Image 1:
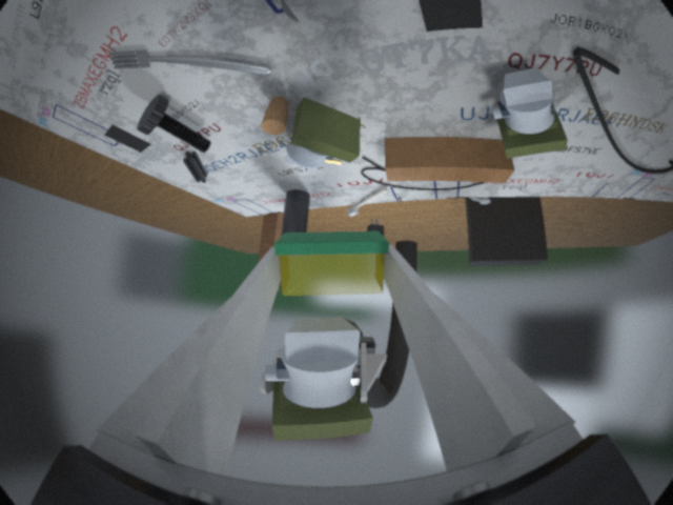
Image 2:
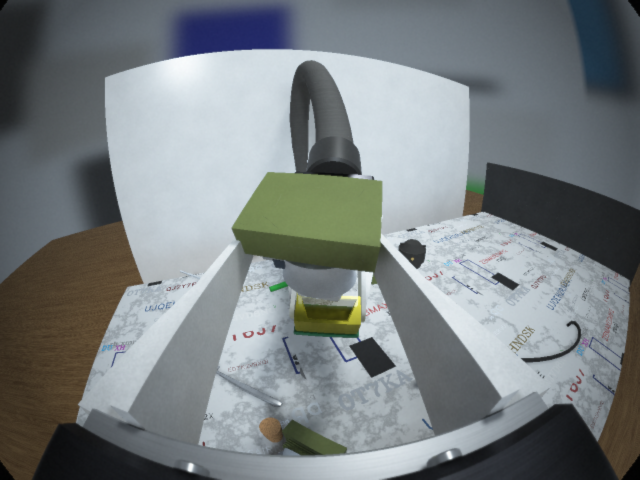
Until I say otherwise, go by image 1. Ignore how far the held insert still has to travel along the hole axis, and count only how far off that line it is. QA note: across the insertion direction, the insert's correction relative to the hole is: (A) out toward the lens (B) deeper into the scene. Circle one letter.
B

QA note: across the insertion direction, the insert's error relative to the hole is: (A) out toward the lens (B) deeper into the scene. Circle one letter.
A

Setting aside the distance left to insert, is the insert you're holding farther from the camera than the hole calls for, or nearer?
Nearer

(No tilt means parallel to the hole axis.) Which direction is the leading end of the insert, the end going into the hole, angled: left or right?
right

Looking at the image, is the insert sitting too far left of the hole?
Yes
